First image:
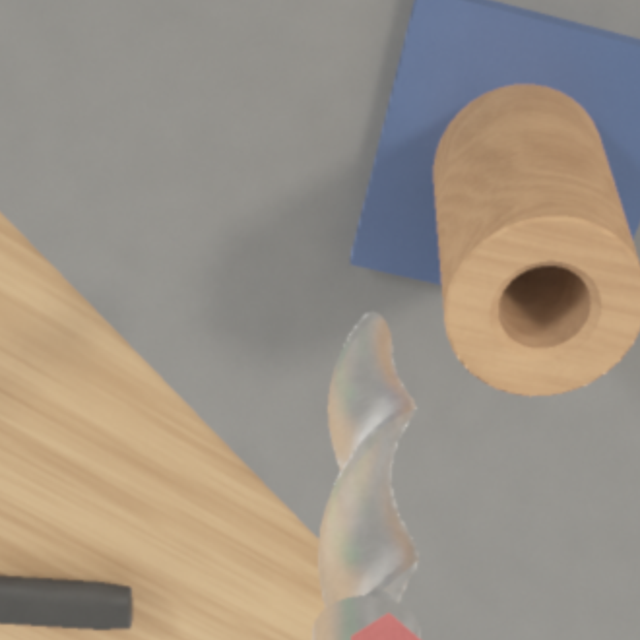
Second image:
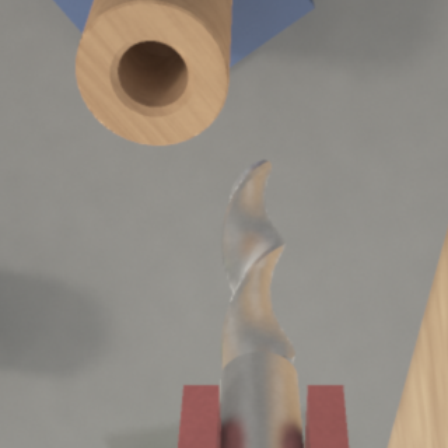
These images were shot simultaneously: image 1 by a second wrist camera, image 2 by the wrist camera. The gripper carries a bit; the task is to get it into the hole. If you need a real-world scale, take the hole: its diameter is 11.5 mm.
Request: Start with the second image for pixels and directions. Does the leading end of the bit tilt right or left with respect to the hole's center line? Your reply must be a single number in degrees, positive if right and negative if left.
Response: -1

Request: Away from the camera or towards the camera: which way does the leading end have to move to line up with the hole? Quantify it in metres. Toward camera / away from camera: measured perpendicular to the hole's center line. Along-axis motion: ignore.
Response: towards, 0.0121 m

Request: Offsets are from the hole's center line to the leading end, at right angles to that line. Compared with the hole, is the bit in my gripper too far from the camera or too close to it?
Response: It's too far from the camera.
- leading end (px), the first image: (373, 348)
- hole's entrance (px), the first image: (545, 312)
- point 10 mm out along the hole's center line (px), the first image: (553, 356)
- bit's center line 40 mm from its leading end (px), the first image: (367, 579)
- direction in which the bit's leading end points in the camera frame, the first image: [0.02, -0.70, 0.71]
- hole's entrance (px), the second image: (152, 78)
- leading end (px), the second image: (250, 182)
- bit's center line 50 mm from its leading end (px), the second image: (259, 394)
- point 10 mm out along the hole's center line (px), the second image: (147, 107)
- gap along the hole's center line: 0.0088 m
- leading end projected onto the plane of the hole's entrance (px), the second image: (250, 154)
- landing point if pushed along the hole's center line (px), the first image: (373, 309)
